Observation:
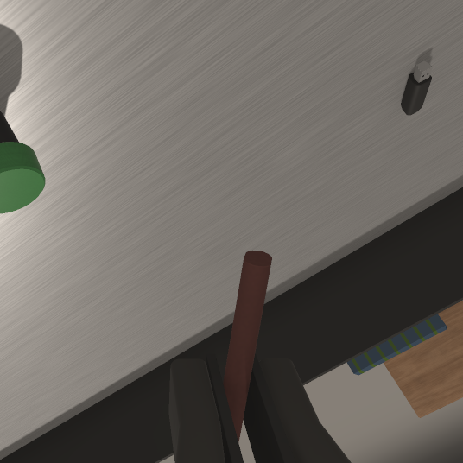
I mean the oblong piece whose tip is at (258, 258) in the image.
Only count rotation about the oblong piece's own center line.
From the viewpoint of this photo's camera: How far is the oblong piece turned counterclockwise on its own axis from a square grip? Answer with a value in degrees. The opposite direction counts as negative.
-19.6
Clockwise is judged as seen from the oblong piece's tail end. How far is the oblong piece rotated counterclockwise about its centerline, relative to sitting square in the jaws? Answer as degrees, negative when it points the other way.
+19.6
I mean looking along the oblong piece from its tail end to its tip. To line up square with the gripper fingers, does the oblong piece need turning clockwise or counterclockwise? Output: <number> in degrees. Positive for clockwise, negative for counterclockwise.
+19.6
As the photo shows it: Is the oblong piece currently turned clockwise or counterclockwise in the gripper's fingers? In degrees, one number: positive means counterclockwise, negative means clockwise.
-19.6
